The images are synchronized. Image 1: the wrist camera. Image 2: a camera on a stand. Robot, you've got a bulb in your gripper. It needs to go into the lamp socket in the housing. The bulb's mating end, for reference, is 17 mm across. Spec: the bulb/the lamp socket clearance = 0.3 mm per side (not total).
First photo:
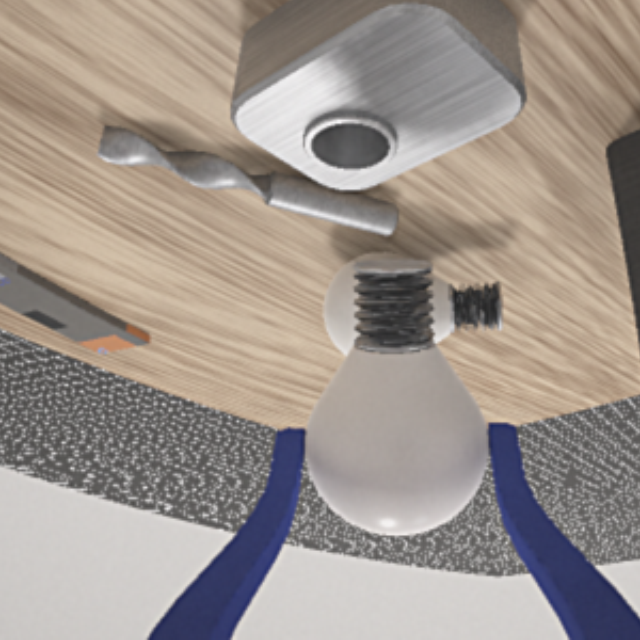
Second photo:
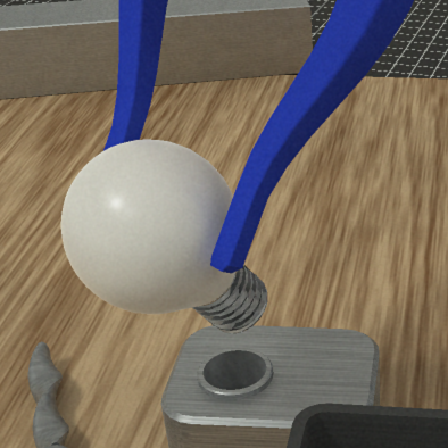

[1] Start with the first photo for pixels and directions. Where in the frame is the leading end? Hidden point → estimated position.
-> [393, 263]
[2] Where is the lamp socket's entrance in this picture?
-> [350, 147]
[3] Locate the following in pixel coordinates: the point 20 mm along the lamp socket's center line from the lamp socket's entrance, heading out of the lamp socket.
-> [347, 225]
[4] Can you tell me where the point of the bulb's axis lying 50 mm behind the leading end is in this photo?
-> [398, 491]
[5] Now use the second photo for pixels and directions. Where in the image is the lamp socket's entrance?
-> [234, 369]
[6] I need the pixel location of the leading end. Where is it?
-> [240, 305]
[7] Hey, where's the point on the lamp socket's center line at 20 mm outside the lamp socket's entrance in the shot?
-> [227, 311]
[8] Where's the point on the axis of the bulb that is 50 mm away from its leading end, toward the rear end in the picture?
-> [123, 202]
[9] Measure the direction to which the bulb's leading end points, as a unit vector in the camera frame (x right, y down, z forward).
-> [0.39, 0.43, 0.82]
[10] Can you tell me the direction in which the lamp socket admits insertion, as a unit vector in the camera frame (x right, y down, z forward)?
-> [0.01, 0.81, 0.59]
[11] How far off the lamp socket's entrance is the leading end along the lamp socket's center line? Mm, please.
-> 27.5 mm
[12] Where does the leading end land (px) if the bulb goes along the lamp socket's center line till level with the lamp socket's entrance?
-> [250, 388]
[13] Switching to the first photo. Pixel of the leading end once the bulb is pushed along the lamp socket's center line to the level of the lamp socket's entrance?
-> [392, 153]
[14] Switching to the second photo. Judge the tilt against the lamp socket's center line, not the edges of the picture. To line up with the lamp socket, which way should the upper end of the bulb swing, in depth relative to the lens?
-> Away from the lens
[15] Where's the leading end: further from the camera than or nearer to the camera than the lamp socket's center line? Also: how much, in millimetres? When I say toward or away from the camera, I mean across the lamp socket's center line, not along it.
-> nearer, 9.0 mm
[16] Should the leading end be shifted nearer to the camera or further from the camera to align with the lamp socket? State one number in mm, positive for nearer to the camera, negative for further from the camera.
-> -9.0
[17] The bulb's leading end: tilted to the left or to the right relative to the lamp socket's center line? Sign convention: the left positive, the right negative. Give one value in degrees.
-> -27
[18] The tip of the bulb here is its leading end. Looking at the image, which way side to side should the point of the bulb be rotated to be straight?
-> Left
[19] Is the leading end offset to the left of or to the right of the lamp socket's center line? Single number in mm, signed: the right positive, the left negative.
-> 3.5
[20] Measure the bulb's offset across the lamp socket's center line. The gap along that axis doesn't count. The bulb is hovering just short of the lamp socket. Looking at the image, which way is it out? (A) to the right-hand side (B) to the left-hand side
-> A
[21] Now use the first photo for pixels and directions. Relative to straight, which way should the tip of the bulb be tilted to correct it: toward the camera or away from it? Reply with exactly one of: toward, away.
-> away
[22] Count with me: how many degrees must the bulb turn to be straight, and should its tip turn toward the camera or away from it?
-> 34 degrees, away from the camera.
